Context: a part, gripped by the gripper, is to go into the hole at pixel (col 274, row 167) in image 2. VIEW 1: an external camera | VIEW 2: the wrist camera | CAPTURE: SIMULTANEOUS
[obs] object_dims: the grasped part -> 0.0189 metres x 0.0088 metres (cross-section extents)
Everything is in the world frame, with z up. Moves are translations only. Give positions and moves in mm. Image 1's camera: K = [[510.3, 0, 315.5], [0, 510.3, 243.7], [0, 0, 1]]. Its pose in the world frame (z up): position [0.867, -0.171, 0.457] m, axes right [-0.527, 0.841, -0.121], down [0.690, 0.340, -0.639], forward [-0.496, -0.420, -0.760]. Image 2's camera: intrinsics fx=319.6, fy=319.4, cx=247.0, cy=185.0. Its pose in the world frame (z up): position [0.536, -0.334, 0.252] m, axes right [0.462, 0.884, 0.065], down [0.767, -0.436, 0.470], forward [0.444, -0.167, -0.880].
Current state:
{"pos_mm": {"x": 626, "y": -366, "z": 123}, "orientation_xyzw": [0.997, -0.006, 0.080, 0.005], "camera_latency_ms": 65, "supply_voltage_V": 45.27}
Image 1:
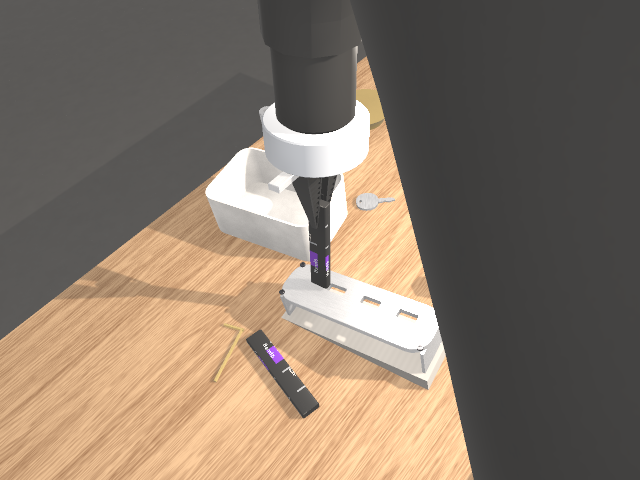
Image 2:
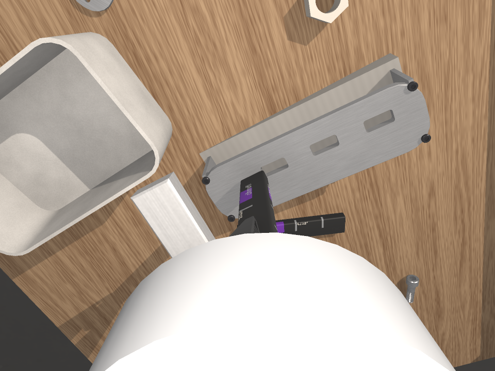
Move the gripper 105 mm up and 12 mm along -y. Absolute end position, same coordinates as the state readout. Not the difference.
{"x": 626, "y": -378, "z": 228}
